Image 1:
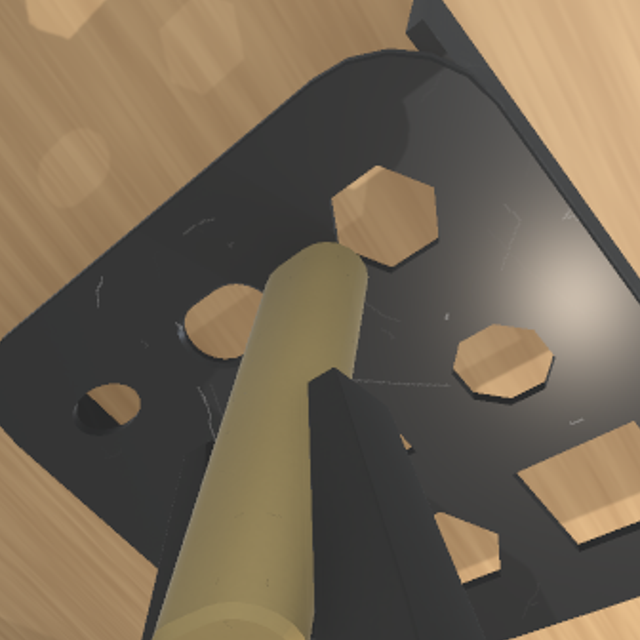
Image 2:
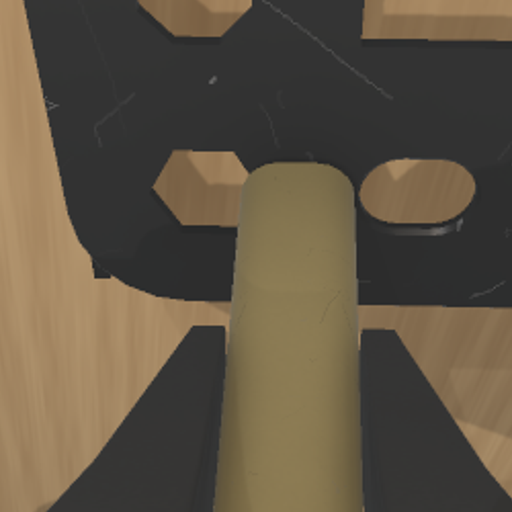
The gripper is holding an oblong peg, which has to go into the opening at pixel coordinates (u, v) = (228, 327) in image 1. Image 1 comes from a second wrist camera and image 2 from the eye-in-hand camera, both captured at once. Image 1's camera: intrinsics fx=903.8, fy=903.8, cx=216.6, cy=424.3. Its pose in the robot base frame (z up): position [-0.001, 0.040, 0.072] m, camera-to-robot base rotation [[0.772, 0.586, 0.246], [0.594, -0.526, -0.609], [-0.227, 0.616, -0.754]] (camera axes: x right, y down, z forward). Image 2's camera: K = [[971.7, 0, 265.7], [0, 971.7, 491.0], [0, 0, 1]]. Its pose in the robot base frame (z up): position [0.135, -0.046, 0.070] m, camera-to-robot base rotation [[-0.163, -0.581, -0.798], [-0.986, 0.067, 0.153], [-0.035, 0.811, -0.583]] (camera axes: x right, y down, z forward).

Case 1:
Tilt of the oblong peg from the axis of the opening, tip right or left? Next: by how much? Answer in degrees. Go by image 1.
left, 1 deg

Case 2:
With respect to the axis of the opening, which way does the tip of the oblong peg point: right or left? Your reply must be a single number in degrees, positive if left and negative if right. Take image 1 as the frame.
1

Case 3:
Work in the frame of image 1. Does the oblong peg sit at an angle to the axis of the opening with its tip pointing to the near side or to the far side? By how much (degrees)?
near side, 1 deg

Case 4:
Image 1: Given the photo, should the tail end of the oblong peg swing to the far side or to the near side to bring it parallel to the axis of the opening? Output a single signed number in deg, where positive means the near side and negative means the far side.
1

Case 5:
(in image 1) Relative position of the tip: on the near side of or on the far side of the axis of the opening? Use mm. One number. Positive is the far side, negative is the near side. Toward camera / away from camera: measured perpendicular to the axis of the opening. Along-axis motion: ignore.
-15.9

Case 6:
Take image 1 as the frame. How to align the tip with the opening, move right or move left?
left

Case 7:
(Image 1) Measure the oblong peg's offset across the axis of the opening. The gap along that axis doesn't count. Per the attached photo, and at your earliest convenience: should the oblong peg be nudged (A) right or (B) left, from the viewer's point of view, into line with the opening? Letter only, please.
B
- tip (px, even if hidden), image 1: (316, 282)
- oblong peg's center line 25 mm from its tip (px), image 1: (295, 368)
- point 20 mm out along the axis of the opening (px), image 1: (202, 391)
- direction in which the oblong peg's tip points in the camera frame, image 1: [0.21, -0.63, 0.75]
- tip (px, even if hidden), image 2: (297, 193)
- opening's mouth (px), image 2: (417, 198)
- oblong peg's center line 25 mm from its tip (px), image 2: (294, 296)
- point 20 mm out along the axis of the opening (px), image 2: (424, 281)
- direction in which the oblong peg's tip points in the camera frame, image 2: [0.04, -0.79, 0.61]
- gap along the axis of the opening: 1.5 mm
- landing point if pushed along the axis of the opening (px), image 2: (297, 187)
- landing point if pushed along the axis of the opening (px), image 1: (318, 277)
